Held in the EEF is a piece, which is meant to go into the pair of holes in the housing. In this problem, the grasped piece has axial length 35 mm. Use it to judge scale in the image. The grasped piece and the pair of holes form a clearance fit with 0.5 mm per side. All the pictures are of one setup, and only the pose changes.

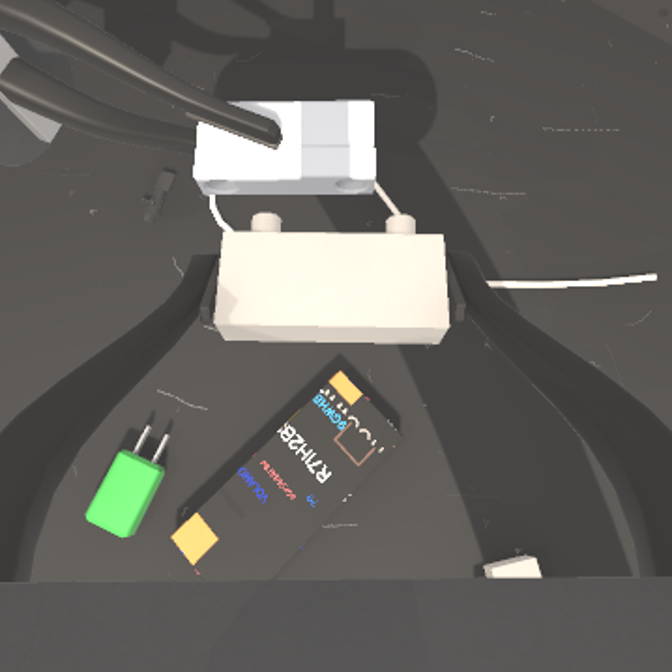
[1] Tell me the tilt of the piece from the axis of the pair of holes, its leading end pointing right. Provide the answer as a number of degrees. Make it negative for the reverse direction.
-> 1
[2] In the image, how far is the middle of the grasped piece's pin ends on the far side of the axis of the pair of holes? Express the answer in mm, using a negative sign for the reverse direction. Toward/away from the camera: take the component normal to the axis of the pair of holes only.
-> -1.5
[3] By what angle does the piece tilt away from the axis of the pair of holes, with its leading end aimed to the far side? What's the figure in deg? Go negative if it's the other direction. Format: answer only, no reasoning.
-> 5
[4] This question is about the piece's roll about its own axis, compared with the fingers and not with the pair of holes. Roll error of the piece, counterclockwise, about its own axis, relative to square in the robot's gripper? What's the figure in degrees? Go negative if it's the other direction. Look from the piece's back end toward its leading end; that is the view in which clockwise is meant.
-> 0
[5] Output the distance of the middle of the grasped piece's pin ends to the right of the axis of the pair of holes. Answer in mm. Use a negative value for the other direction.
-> 14.4
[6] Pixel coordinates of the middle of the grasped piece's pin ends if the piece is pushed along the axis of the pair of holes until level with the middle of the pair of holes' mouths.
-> (333, 185)

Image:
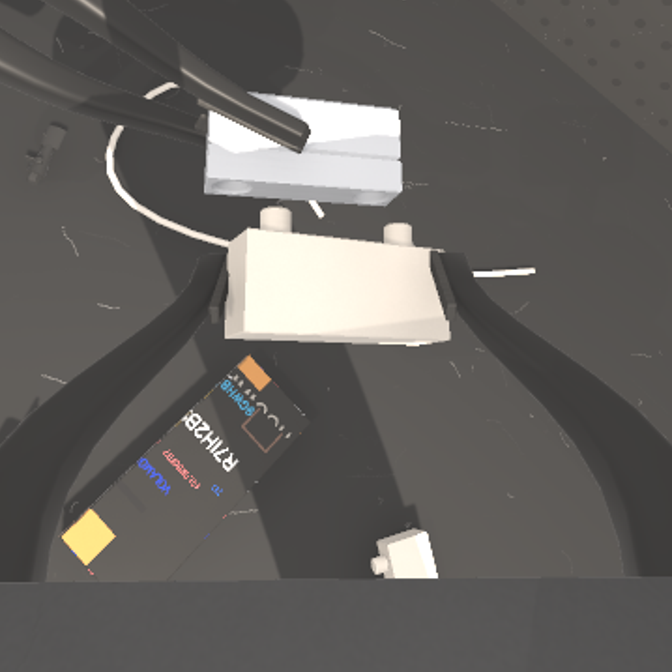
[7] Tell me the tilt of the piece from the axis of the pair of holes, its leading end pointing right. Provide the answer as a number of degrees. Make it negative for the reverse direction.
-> 0
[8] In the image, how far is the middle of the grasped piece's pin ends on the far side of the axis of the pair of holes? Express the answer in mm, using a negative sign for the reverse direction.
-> 10.2
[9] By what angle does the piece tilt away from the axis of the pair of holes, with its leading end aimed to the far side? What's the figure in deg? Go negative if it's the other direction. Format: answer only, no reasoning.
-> 0
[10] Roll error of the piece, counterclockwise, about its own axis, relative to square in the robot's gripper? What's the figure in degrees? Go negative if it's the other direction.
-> -26
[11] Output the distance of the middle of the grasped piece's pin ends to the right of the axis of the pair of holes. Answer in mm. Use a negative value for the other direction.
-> 10.4
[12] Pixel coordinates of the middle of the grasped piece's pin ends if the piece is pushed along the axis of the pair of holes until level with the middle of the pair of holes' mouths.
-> (339, 204)
